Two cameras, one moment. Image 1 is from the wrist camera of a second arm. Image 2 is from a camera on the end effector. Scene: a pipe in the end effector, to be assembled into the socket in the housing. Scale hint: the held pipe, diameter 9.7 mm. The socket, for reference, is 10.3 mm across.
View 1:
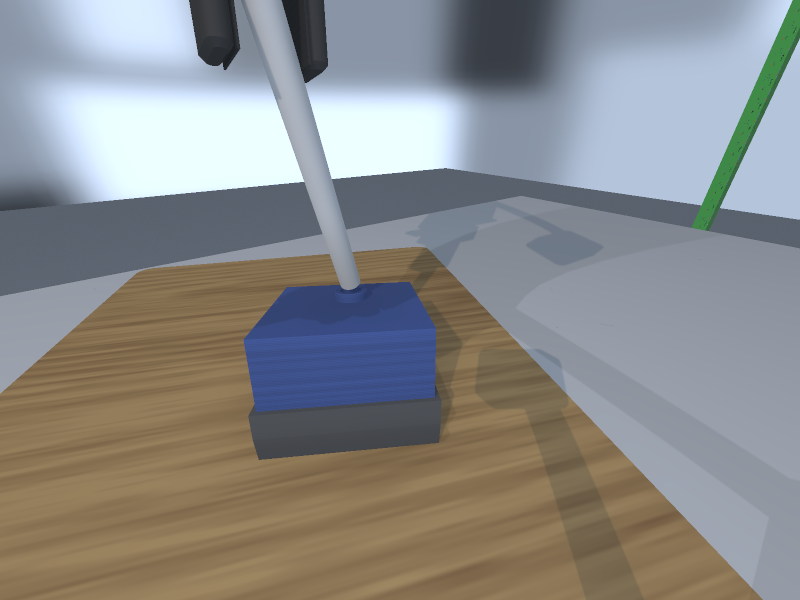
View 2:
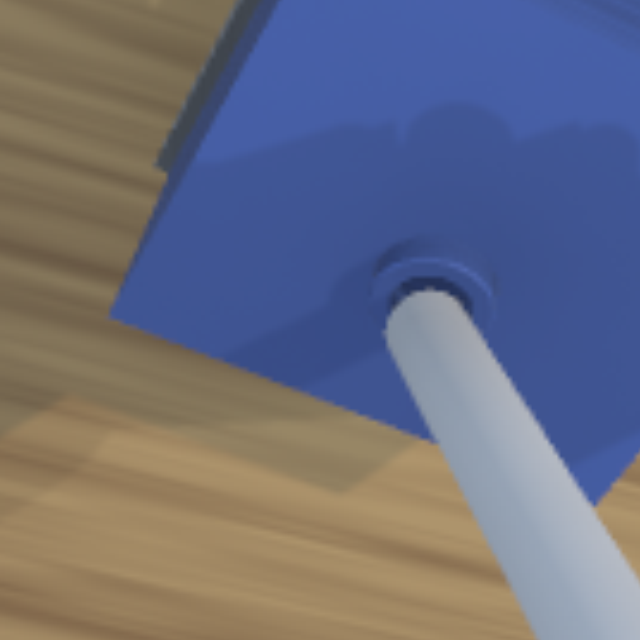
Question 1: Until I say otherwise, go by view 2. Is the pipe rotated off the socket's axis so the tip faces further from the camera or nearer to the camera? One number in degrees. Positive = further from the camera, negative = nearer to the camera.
26
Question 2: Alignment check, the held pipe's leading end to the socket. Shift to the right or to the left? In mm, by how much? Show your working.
Tip at x=426, y=328, socket at x=431, y=307
Gap along the axis ≈ 3.7 mm
Pushed straight in, it lands at x=431, y=307
Its miss has a component of 0.1 px to the left
Scale that way ≈ 8.37 px/mm
Offset = 0.1 / 8.37 = 0.0 mm
Answer: 0.0 mm
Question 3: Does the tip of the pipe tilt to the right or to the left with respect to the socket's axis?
Left
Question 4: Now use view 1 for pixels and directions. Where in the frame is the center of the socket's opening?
x=350, y=289
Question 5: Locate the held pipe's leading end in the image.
x=350, y=282
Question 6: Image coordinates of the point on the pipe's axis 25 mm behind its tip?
x=337, y=241
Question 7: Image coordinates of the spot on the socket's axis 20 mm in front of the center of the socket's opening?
x=348, y=248
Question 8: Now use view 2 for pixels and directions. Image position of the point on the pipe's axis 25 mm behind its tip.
x=477, y=417
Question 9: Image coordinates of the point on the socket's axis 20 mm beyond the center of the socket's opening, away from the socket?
x=404, y=435
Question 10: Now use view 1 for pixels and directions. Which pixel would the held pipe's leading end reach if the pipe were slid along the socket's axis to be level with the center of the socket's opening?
x=350, y=289
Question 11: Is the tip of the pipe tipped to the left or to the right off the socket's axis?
Right
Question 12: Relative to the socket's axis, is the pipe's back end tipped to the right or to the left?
Left
